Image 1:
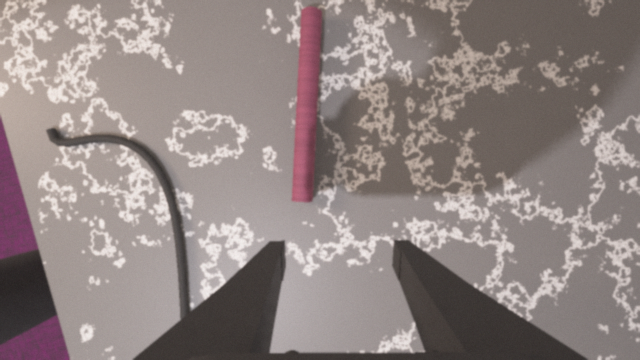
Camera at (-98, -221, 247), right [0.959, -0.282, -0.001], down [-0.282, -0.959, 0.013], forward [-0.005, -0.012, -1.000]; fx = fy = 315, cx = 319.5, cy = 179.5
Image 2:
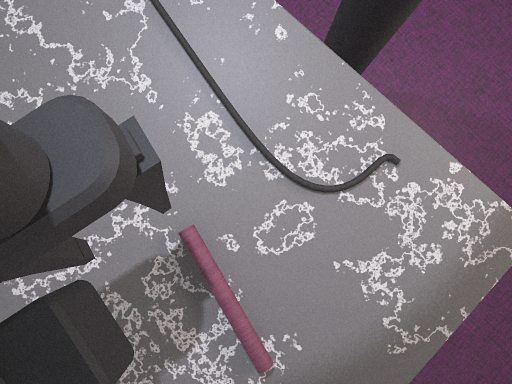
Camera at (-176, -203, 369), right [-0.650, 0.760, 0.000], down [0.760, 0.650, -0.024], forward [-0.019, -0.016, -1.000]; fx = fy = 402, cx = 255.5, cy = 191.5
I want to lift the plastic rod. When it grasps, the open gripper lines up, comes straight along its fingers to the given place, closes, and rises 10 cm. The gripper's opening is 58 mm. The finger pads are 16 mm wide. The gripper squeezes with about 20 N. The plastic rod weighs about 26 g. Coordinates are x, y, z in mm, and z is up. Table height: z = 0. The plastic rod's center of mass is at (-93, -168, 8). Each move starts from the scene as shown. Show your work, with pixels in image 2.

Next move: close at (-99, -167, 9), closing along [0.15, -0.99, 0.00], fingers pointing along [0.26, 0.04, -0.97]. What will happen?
Open fingertips: (202, 277) and (257, 311)
Their height above the table: 9 mm
Way in: a finger hits the plastic rod at (207, 268).
Answer: A finger hits the plastic rod on the way in.

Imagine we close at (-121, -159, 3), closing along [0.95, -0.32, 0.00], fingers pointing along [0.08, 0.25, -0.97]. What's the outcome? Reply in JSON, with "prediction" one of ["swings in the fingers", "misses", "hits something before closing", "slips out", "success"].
Open fingertips: (225, 296) and (280, 263)
Their height above the table: 3 mm
Way in: a finger hits the plastic rod at (217, 288).
Answer: {"prediction": "hits something before closing"}

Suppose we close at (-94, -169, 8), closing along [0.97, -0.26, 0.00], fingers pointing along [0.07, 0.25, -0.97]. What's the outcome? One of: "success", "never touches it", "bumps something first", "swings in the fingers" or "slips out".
Open fingertips: (198, 314) and (252, 277)
Their height above the table: 8 mm
Way in: clear.
The fingers overlap it by 10 mm from their tips.
Width at the pads: 16 mm
Once gripped, the pads press on it about 5° from head-on.
Weight: about 26 g
Center of mass: (225, 297)
The pads can hold that.
Answer: success

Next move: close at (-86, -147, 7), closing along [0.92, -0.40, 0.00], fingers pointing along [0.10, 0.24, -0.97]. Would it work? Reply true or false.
Open fingertips: (209, 333) and (267, 305)
Their height above the table: 7 mm
Way in: clear.
The fingers overlap it by 12 mm from their tips.
Width at the pads: 16 mm
Once gripped, the pads press on it head-on.
Weight: about 26 g
Center of mass: (225, 297)
The pads can hold that.
Answer: true
